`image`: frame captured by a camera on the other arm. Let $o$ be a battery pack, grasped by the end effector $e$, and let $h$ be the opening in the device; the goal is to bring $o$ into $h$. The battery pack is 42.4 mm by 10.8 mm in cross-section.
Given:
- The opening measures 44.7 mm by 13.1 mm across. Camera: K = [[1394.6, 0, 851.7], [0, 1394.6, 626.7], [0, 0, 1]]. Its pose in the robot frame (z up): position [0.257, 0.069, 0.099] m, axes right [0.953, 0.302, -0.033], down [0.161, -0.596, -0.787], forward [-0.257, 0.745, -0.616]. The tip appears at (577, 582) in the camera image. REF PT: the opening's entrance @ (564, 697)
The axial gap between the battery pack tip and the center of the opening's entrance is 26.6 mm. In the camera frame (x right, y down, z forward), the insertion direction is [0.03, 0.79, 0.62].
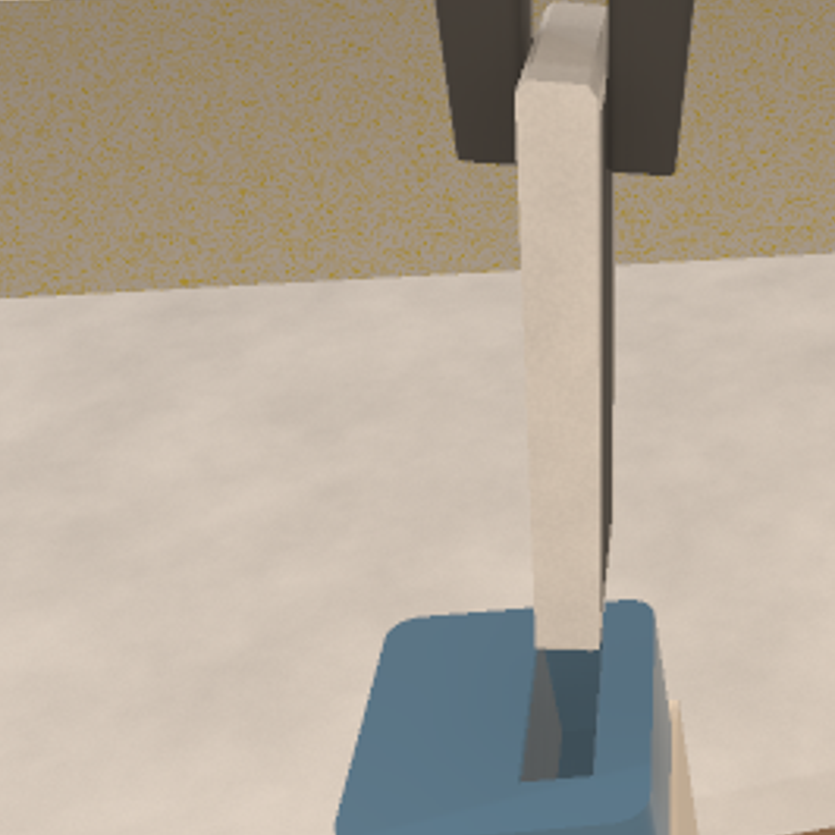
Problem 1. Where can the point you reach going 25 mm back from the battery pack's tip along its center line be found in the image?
(575, 466)

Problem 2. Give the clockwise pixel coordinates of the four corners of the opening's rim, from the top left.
(540, 630), (603, 625), (592, 774), (520, 780)

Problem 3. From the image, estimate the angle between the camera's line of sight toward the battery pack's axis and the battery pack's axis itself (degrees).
54°

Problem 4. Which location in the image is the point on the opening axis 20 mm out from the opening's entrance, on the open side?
(547, 617)

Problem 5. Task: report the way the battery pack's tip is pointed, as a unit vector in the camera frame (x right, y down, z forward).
[-0.11, 0.79, 0.61]

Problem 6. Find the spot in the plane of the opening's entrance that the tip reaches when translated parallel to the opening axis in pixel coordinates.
(598, 691)

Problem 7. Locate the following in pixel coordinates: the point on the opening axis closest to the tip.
(541, 588)

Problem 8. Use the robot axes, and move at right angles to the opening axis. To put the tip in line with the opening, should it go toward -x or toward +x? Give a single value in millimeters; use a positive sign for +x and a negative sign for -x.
-5.7

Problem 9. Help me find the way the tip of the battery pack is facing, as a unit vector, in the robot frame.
[-0.13, -0.05, -0.99]

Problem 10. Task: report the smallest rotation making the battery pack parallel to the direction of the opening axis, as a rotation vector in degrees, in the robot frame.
[3, -8, 0]

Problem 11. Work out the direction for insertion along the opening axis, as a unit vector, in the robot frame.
[0.00, 0.00, -1.00]

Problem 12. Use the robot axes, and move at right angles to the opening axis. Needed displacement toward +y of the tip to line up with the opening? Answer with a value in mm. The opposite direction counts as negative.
-3.4

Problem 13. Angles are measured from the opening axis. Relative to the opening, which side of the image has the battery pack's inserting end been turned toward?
Left

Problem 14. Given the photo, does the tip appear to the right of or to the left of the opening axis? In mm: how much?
right, 6.6 mm

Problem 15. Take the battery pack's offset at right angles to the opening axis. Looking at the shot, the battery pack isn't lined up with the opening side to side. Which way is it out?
Right
